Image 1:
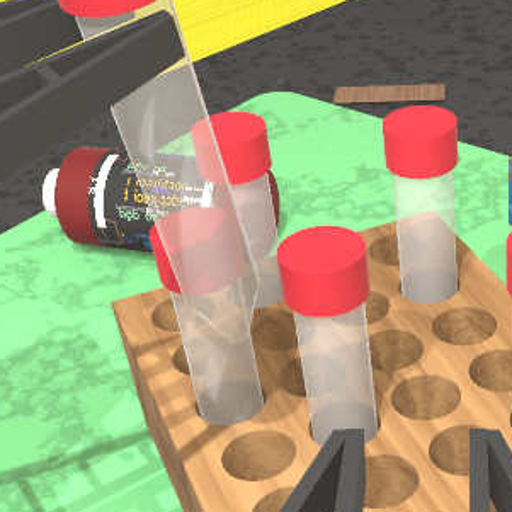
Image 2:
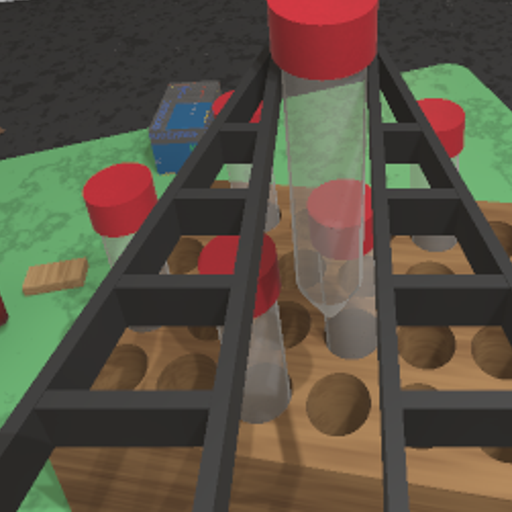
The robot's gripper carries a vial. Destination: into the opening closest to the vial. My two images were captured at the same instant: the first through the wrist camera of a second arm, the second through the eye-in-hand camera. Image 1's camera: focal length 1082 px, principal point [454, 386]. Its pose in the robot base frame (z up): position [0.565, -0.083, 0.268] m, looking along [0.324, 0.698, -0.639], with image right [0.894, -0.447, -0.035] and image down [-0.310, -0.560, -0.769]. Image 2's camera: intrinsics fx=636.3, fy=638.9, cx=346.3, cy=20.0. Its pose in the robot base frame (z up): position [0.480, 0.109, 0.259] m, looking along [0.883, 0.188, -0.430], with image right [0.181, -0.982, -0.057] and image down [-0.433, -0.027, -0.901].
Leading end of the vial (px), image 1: [238, 336]
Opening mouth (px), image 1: [258, 454]
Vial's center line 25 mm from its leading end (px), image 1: [213, 264]
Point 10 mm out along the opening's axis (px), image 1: [253, 428]
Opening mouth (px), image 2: [338, 403]
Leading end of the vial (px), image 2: [330, 309]
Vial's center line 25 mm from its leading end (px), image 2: [328, 257]
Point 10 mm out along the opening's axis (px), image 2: [336, 383]
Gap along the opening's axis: 42 mm
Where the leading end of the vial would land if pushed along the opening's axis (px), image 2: [338, 399]
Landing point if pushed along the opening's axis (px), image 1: [262, 453]
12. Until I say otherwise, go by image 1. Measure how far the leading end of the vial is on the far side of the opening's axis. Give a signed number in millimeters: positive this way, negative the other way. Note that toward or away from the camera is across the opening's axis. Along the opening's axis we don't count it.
0
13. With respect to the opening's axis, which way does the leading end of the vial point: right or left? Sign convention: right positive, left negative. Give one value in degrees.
+6
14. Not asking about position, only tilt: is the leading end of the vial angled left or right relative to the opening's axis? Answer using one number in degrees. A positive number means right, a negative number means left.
+6
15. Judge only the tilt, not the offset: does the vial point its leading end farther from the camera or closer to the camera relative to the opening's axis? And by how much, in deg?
6° farther
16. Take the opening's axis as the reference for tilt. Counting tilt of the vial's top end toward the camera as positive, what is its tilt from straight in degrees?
6°
